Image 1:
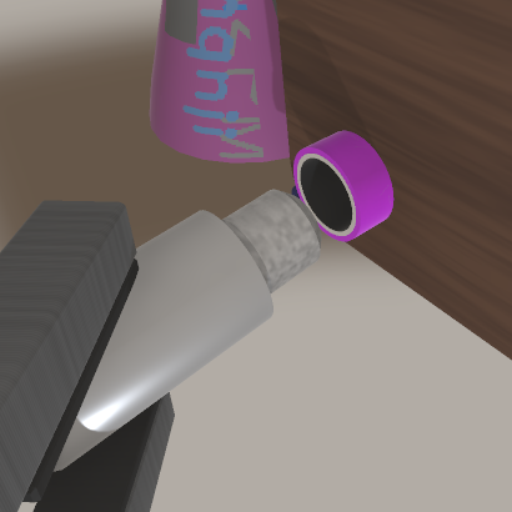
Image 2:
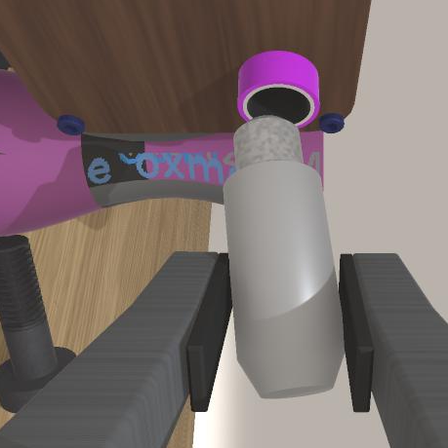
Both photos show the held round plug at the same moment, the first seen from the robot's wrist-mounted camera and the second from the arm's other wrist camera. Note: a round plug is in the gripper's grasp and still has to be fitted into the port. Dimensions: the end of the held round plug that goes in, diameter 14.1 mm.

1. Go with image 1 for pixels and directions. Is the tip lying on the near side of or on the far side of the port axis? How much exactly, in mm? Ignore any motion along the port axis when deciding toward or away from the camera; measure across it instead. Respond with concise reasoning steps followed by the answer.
Image 1: tip at (302, 219), port at (325, 195)
Image 2: tip at (265, 129), port at (278, 107)
Let g be the gap along the axis, d the offset away from image 1's camera, and s the offset downward in image 1
s ≈ 1.8 mm
In image 1 it looks 5.4 mm out along the axis: 0.87 g + 0.5 d = 5.4
In image 2 it looks -2.8 mm across the axis (right is positive): 0.71 d + 0.7 s = -2.8
Solving: g = 9.5 mm, d = -5.7 mm
Answer: Near side, 5.7 mm
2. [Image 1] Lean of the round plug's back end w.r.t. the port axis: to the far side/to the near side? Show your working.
Tip at (302, 219)
30 mm back along its center line: (143, 325)
If it were straight, that would be at (137, 310)
The difference has a component of 3.5 px to the far side
At about 1.63 px/mm, that's 3.5 / 1.63 = 2.1 mm
Its back end leans asin(2.1 / 30) = 4° that way, so its tip points to the near side
Answer: Far side
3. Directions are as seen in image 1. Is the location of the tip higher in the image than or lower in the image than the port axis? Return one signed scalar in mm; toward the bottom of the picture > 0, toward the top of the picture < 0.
1.8
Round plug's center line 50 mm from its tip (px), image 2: (293, 361)
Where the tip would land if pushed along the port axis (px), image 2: (265, 92)
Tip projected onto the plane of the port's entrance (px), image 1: (345, 196)
